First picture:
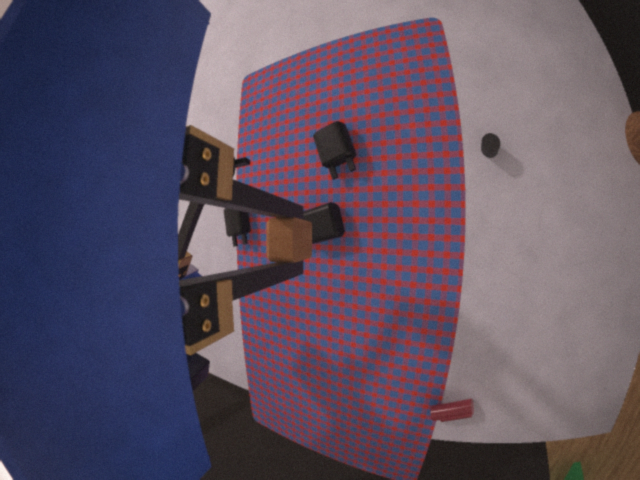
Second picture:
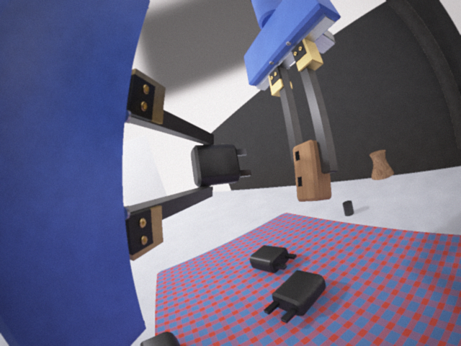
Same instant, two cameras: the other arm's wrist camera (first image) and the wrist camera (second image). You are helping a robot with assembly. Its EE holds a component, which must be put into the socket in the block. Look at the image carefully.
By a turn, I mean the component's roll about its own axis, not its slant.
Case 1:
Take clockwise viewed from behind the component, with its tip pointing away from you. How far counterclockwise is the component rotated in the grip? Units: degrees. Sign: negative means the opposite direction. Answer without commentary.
15
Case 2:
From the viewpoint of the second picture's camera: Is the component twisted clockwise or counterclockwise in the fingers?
counterclockwise
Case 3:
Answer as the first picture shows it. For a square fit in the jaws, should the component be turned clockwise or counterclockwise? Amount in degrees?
counterclockwise, 15 degrees
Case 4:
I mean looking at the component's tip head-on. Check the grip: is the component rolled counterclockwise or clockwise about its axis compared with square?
clockwise
